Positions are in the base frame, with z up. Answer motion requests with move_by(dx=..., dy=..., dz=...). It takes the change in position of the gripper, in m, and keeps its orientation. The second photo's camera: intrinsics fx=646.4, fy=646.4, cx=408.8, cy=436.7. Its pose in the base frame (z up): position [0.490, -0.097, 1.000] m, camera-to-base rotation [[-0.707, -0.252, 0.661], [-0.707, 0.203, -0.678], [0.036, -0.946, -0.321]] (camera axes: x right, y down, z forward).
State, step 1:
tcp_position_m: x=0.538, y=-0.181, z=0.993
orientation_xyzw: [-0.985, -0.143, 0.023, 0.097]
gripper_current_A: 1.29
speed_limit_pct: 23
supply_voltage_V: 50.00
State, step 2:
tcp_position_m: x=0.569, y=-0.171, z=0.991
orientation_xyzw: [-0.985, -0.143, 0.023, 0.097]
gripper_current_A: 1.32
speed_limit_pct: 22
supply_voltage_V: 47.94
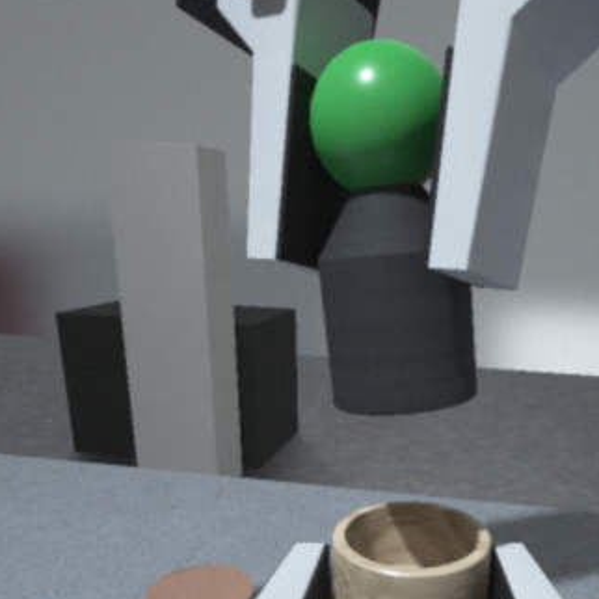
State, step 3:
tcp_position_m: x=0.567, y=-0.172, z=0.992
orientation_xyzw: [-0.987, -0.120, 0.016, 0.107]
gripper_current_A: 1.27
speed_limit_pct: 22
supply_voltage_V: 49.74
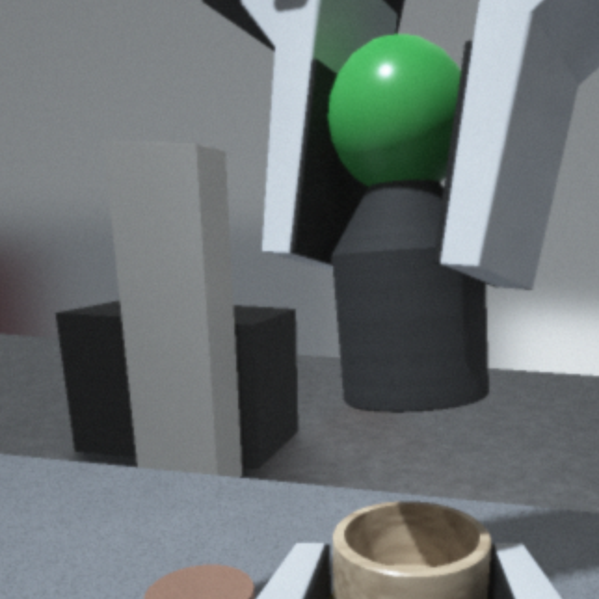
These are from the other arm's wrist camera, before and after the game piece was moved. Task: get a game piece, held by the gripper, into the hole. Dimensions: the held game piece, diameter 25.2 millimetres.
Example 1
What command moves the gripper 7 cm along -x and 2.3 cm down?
move_by(dx=-0.070, dy=0.000, dz=-0.023)
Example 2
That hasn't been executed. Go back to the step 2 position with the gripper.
move_by(dx=0.002, dy=0.001, dz=-0.001)
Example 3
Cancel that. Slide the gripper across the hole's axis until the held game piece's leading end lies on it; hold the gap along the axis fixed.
move_by(dx=0.000, dy=0.000, dz=0.000)
